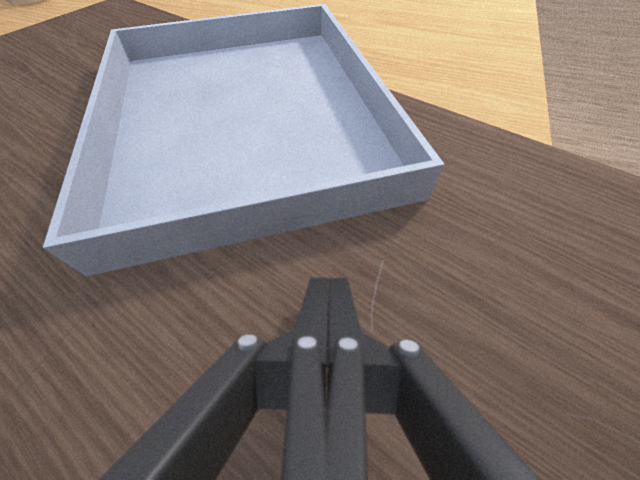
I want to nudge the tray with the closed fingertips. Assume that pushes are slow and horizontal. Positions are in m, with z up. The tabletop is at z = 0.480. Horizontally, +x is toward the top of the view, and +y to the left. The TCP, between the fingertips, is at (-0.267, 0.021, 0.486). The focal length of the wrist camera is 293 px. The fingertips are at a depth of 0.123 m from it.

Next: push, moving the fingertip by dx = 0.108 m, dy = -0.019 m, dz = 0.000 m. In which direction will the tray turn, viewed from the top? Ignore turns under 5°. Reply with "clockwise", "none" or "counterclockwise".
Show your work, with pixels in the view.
The push goes from (328, 293) to (356, 132).
In the view, it goes mostly up.
The center of mass is at (243, 107).
The push's line passes right of the center of mass.
Pushing up, right of the center of mass, turns it counterclockwise.
Answer: counterclockwise
